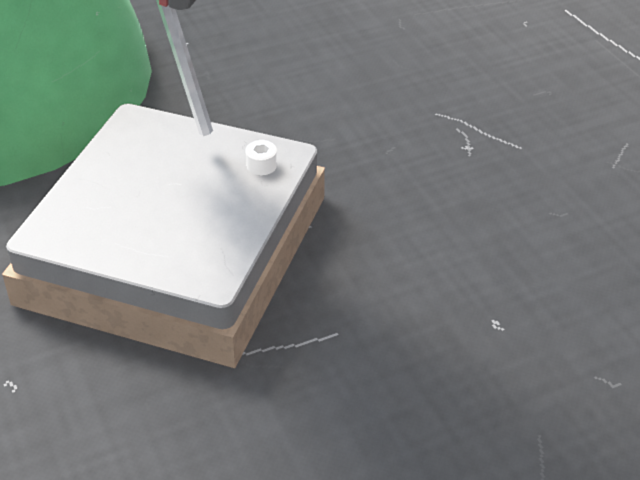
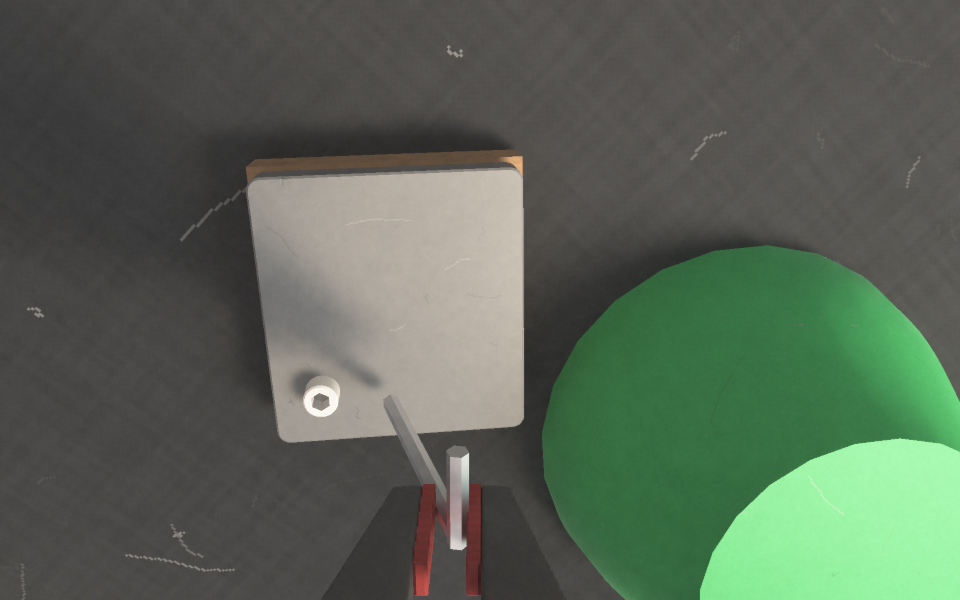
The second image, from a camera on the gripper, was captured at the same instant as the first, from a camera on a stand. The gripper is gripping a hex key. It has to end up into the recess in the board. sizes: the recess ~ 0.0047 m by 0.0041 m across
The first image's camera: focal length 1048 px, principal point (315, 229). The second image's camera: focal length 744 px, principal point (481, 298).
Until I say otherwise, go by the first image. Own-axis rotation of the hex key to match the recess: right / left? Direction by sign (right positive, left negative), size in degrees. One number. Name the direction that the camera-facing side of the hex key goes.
+1
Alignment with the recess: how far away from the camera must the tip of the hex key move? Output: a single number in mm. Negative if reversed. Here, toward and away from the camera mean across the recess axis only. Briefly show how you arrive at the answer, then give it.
The first image: tip at (206, 133), recess at (261, 149)
The second image: tip at (390, 401), recess at (320, 402)
Let g be the gap along the axis, d the offset away from the first image's camera, and s the offset to the right in the first image
s ≈ -14.1 mm
In the first image it looks 4.7 mm out along the axis: 0.78 g + 0.62 d + 0.02 s = 4.7
In the second image it looks 15.4 mm across the axis (right is positive): 0.66 d - 0.75 s = 15.4
Solving: g = 0.6 mm, d = 7.3 mm
Answer: -7.3
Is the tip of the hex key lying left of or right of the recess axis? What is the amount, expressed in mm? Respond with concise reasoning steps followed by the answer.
Tip at (206, 133), recess at (261, 149)
Gap along the axis ≈ 0.6 mm
Pushed straight in, it lands at (206, 134)
Its miss has a component of 53.5 px left
Scale that way ≈ 3.79 px/mm
Offset = 53.5 / 3.79 = 14.1 mm
Answer: Left, 14.1 mm
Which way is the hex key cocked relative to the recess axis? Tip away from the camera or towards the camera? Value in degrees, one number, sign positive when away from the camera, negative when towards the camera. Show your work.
If it were straight, the hex key would be seen about 53° from end-on
It's seen about 63° from end-on
Its back end leans 63 - 53 = 10° away from the camera, so its tip points towards the camera
Answer: -10
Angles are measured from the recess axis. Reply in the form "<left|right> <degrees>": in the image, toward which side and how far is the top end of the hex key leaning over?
left 12
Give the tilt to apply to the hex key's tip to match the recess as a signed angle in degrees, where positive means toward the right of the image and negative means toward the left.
-12°
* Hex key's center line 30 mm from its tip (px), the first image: (174, 30)
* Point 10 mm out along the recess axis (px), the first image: (260, 118)
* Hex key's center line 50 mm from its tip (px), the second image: (460, 540)
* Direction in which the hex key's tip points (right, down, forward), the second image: [-0.35, -0.36, 0.87]
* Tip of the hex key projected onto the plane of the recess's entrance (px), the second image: (390, 400)
